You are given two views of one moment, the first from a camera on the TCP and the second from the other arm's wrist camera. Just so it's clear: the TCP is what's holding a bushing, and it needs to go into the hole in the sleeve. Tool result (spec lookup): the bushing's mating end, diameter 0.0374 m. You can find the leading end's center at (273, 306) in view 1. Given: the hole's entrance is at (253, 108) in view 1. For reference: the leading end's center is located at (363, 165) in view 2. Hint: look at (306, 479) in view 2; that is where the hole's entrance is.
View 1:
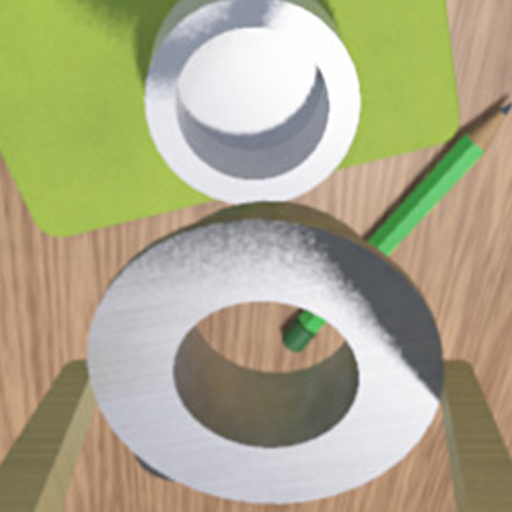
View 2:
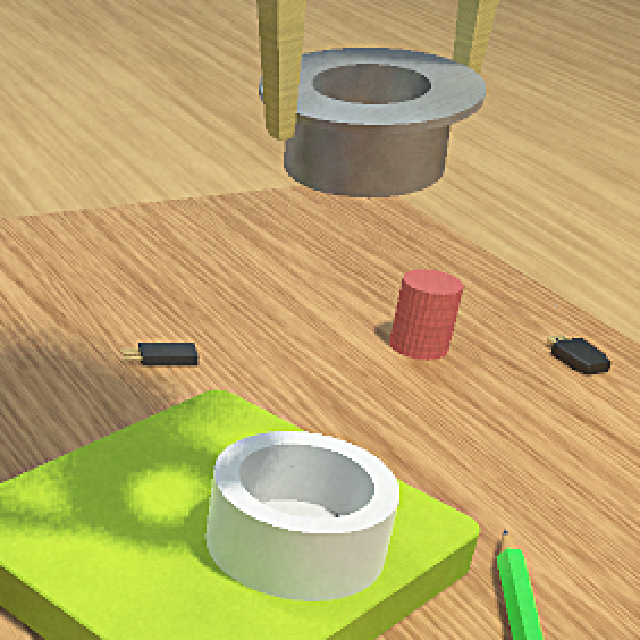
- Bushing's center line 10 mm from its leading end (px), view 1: (270, 342)
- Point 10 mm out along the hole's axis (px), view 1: (255, 123)
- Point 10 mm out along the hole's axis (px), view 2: (312, 448)
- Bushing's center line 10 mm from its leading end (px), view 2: (367, 123)
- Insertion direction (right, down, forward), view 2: [-0.06, 0.81, 0.59]
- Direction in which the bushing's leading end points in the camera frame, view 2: [0.03, 0.78, 0.63]
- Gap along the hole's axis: 88.7 mm
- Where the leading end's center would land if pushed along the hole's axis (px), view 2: (306, 479)
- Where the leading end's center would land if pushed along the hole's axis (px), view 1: (253, 109)

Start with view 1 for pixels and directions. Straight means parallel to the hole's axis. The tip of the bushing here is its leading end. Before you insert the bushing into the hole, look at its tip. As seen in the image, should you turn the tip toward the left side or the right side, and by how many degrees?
The left side, 6 degrees

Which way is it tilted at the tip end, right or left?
right

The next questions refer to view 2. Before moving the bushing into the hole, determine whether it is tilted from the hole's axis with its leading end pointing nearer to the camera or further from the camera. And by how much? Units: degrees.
Further, 4°
